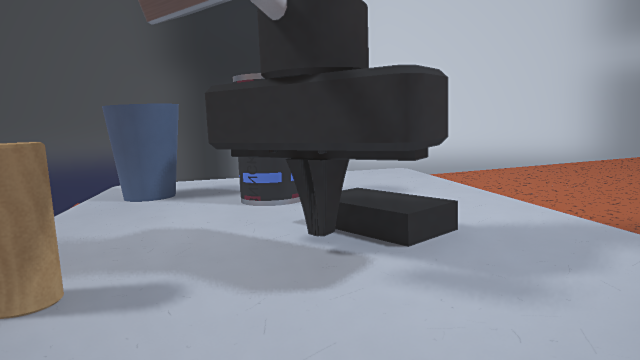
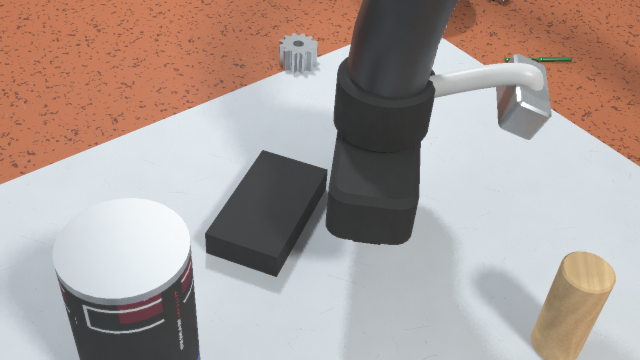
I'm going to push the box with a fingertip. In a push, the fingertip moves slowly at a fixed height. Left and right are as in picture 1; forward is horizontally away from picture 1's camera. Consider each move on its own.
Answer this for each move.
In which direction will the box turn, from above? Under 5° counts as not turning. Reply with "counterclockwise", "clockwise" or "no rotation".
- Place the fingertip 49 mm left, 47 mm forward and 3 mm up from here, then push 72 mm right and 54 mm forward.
clockwise
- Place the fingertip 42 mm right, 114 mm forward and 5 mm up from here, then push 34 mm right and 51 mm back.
no rotation
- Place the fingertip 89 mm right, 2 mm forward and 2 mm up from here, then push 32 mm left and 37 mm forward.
no rotation
